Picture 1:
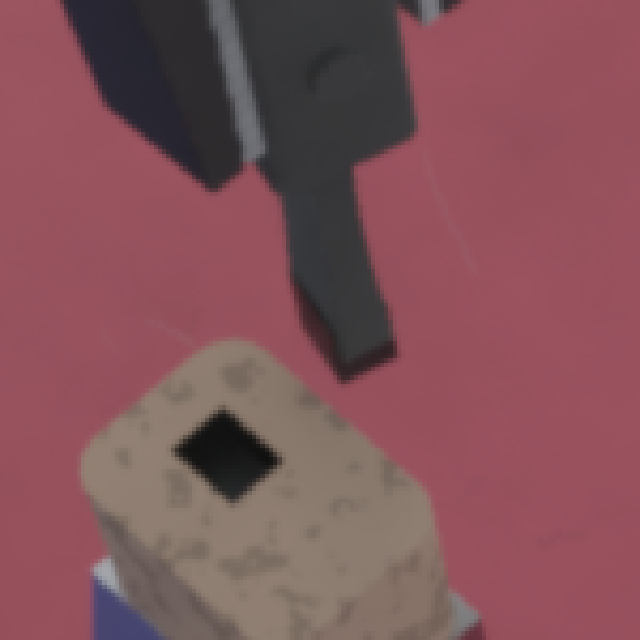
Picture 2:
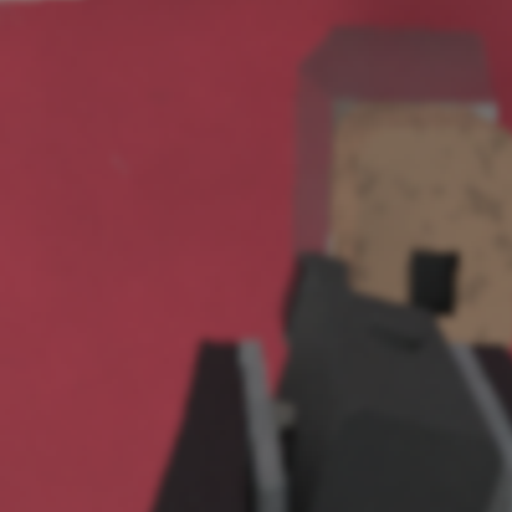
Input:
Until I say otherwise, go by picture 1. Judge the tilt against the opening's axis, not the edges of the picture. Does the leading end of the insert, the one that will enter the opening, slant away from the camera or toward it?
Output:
toward

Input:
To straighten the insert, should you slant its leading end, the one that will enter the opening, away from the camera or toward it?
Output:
away

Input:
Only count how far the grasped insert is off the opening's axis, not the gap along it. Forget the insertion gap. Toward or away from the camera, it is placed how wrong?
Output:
Too far away from the camera

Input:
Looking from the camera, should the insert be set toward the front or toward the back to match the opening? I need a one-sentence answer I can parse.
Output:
It should be set toward the front.

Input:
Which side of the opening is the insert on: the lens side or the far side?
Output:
the far side

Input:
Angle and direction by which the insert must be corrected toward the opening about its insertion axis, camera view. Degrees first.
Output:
14° counterclockwise

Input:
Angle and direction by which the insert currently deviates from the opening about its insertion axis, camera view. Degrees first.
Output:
14° clockwise

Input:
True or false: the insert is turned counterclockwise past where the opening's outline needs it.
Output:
False

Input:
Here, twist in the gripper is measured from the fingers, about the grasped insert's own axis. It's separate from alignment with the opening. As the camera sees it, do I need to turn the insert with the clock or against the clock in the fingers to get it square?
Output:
against

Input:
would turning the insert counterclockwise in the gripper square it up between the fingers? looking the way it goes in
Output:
yes

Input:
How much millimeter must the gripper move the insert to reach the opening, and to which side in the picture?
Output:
14.4 mm to the left
